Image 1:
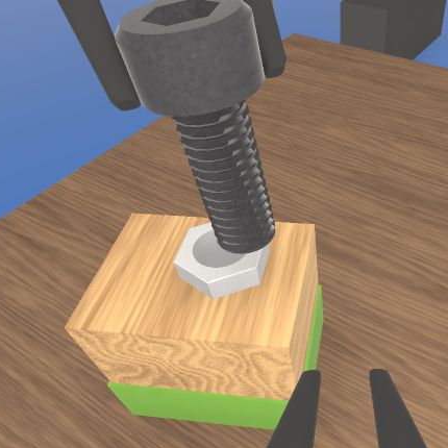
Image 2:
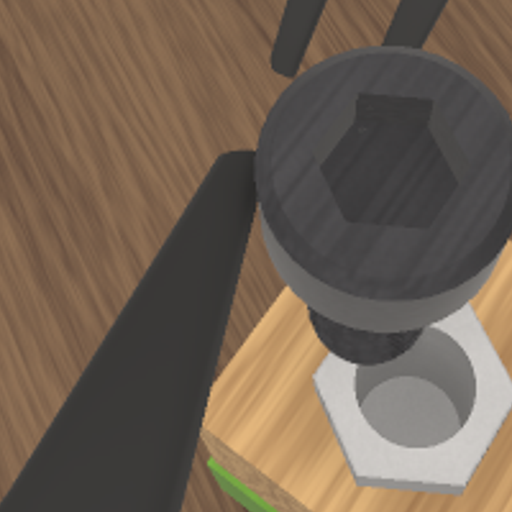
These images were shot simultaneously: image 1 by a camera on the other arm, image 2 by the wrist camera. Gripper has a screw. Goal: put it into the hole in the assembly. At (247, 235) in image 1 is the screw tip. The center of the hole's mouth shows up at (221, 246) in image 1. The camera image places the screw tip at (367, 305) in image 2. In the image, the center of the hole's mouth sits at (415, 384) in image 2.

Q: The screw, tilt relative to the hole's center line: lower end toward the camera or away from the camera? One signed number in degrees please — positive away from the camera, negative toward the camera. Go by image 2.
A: 4
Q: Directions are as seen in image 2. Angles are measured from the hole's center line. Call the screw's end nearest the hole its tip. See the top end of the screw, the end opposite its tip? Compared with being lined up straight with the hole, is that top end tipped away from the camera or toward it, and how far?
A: Toward the camera, 4 degrees.
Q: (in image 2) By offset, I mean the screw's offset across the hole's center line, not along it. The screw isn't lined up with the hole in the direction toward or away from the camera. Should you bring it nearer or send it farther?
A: Nearer
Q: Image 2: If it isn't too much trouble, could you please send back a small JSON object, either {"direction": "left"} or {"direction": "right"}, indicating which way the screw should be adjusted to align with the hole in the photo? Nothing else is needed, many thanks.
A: {"direction": "right"}
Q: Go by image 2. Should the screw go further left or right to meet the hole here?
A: right
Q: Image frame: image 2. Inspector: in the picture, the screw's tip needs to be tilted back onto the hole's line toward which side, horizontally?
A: Right
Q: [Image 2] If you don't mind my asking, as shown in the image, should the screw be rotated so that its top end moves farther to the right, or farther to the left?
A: Its top end should move 3° farther to the left.
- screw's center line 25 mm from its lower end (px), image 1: (227, 168)
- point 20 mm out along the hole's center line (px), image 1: (207, 201)
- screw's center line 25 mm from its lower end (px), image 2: (374, 261)
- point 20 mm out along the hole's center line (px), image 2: (420, 349)
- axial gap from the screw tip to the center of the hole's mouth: 9.9 mm
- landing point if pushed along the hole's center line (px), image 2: (367, 324)
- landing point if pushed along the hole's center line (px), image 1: (252, 256)
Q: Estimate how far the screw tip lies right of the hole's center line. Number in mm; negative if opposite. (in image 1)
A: 9.6
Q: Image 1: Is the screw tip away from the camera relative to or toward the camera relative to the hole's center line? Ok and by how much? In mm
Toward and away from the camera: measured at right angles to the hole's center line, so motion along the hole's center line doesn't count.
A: toward, 8.3 mm
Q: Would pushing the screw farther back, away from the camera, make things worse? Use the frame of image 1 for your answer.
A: No
